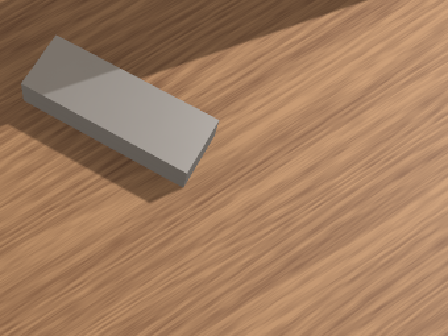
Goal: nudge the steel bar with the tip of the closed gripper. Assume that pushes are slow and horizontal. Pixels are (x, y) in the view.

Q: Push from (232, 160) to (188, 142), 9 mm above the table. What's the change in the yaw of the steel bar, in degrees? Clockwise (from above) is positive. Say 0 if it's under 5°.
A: 0
